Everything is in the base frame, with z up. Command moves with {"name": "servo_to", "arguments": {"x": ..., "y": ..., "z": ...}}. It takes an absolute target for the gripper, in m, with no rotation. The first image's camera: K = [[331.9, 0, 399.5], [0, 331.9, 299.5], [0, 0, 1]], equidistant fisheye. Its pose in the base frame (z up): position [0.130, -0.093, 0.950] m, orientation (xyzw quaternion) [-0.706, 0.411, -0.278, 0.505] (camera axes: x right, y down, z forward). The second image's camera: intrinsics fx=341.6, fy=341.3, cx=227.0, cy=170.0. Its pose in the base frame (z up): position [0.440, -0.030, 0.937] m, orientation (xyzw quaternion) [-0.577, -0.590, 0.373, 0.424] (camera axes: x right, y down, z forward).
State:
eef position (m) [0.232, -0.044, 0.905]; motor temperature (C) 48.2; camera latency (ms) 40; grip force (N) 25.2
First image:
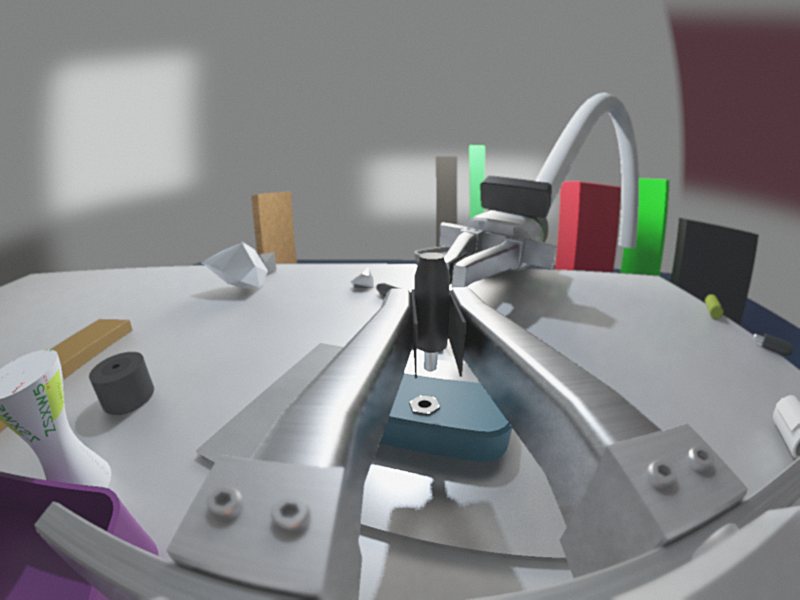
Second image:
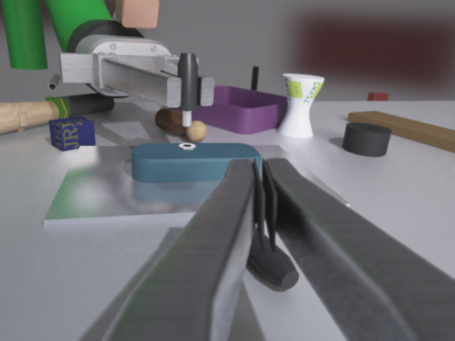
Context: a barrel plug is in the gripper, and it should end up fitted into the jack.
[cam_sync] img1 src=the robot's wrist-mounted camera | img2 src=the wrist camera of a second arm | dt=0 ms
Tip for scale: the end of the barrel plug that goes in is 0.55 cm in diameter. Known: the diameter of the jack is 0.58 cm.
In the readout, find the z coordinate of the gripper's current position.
0.905
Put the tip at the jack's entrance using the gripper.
{"name": "servo_to", "arguments": {"x": 0.228, "y": -0.044, "z": 0.891}}
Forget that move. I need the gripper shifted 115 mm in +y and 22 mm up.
{"name": "servo_to", "arguments": {"x": 0.232, "y": 0.071, "z": 0.927}}
